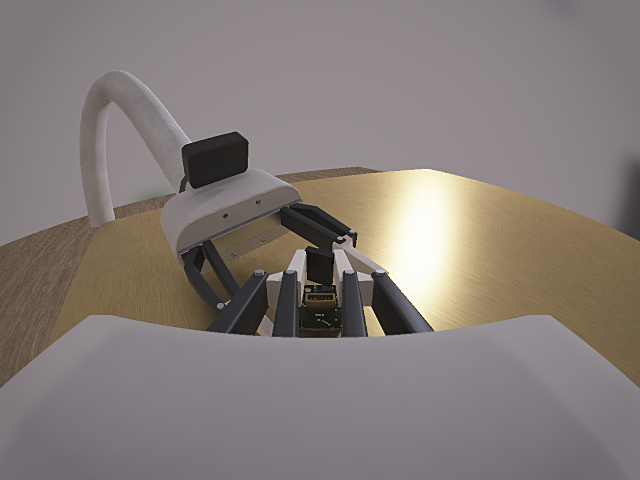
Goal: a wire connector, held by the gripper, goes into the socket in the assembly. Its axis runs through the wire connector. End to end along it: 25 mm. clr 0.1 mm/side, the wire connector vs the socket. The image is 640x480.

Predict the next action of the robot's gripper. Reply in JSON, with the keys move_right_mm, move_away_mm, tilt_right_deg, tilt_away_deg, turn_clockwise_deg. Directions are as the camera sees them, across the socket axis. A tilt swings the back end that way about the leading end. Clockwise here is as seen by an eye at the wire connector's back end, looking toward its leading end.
{"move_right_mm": 0.4, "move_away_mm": -4.4, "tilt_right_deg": 0, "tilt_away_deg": 0, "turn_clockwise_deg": -26}

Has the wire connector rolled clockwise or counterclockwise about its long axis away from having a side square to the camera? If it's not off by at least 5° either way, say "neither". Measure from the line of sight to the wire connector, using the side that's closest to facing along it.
Clockwise

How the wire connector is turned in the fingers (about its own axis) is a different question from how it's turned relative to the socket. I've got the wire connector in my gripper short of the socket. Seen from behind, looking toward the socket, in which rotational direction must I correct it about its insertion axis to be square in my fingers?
Counter-clockwise

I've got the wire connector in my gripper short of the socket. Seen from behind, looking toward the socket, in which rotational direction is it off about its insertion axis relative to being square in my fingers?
Clockwise

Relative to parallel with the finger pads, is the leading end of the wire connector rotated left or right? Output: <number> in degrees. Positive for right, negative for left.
0
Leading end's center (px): (319, 281)
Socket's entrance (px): (320, 297)
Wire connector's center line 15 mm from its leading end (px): (319, 264)
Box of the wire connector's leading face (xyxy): [306, 275, 333, 287]
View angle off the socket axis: 45°
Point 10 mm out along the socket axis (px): (320, 286)
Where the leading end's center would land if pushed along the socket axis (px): (319, 292)
